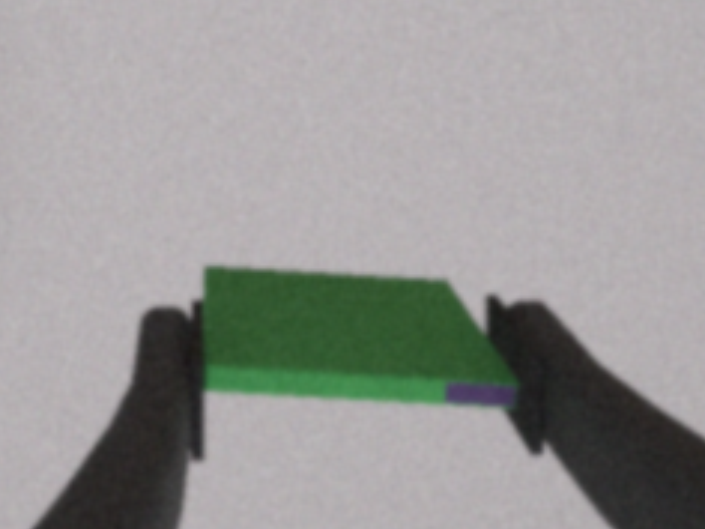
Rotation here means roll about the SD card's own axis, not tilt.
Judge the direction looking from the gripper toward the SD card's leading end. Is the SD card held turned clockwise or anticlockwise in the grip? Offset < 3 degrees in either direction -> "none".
Clockwise
